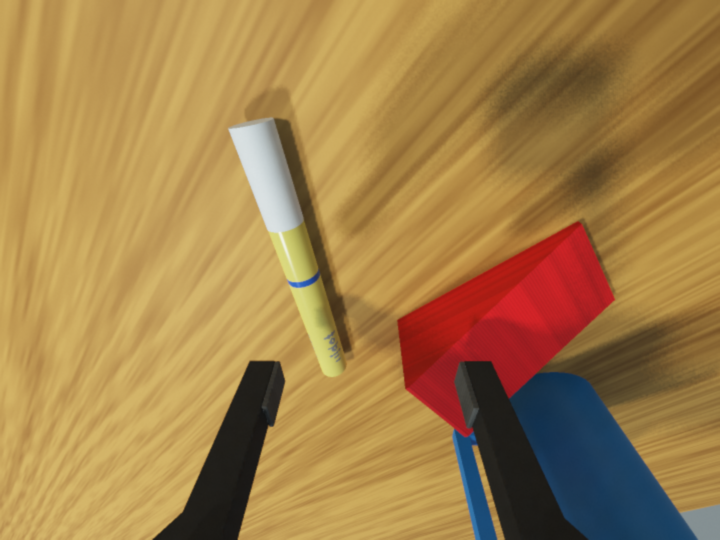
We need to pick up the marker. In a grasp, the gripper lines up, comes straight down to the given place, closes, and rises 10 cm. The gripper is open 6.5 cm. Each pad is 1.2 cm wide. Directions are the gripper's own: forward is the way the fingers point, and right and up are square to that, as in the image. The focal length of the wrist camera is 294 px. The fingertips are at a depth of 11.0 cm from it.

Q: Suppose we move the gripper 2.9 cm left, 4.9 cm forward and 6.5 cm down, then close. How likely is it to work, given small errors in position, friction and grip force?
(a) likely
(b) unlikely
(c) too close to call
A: c
